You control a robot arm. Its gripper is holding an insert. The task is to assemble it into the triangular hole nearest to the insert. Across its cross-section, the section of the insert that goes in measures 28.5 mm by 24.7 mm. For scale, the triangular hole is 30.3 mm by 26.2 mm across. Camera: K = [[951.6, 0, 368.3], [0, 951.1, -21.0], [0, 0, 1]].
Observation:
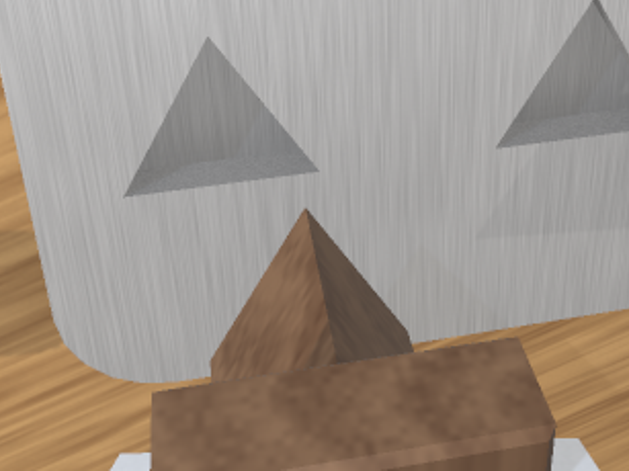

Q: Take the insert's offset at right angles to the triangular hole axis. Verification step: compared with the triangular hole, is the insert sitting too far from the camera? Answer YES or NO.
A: YES
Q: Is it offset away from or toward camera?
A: Away
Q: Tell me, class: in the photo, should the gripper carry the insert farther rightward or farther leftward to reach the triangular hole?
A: It should carry it farther leftward.
